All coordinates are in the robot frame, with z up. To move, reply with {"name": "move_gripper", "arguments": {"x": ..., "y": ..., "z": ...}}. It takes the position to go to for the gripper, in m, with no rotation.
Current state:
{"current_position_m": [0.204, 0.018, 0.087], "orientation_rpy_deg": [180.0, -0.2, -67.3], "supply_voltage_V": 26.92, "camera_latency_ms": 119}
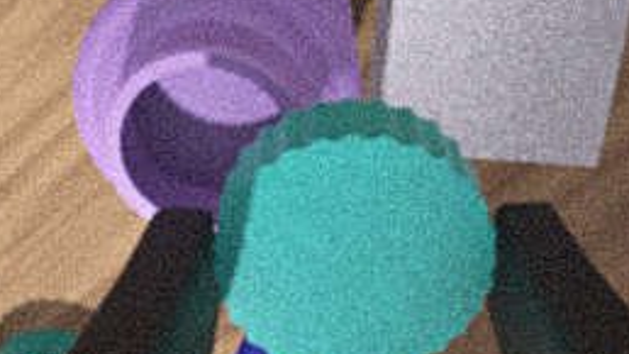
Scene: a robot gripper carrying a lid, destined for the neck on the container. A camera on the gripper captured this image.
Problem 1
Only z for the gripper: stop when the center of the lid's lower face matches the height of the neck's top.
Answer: {"name": "move_gripper", "arguments": {"x": 0.204, "y": 0.018, "z": 0.076}}
